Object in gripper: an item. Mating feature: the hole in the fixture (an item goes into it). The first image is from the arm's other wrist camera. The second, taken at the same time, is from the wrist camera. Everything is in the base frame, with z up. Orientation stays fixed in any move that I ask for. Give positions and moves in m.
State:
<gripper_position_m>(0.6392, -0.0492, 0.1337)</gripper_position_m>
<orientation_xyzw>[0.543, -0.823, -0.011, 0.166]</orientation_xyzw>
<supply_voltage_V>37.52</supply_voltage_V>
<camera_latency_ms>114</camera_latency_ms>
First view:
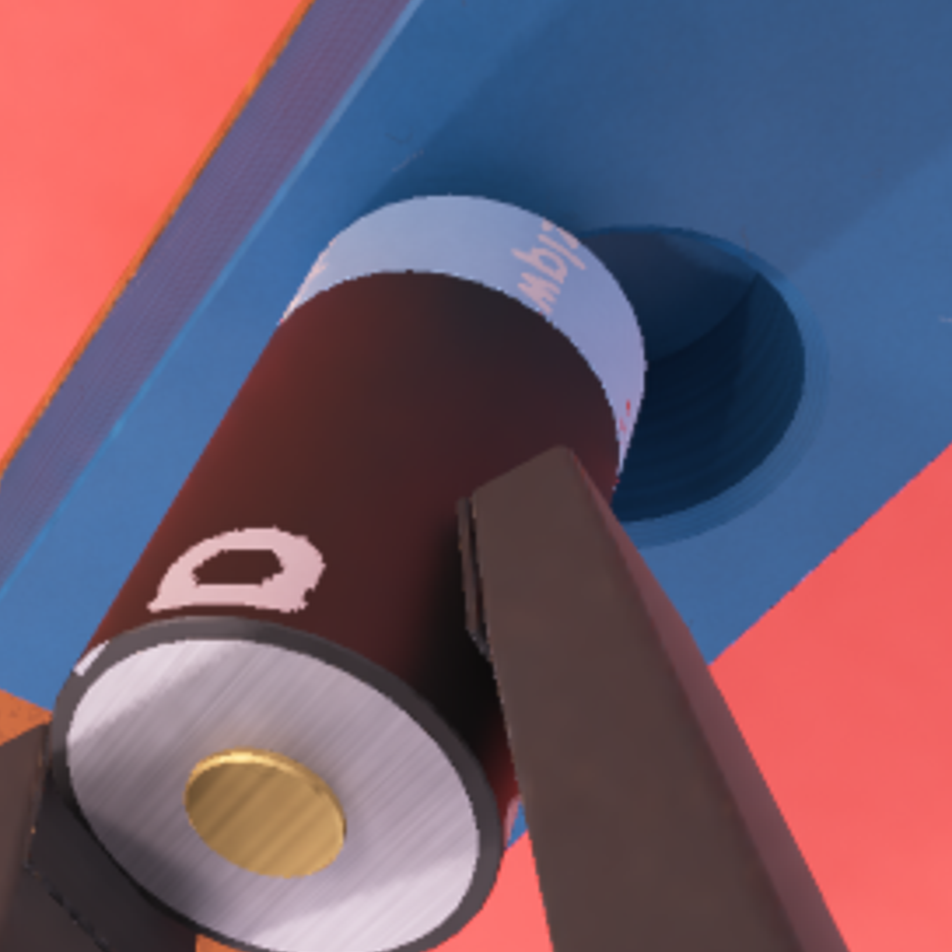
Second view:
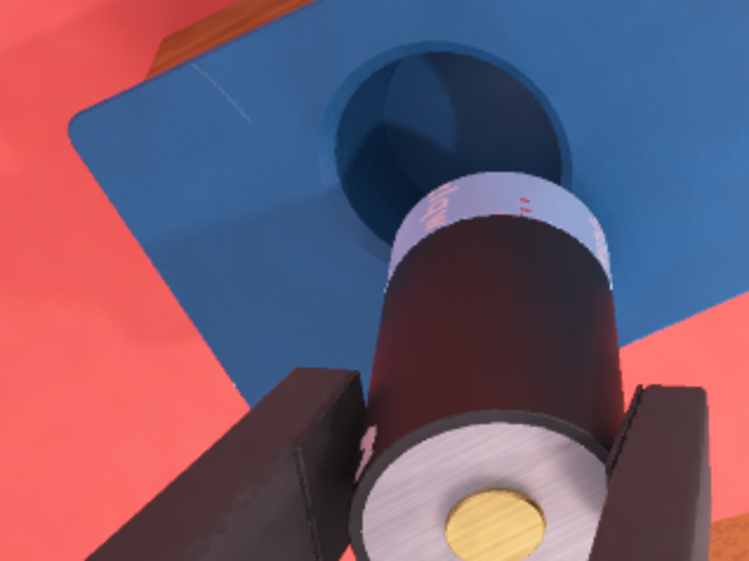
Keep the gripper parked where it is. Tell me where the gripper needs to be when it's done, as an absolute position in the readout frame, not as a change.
(0.6392, -0.0492, 0.1337)
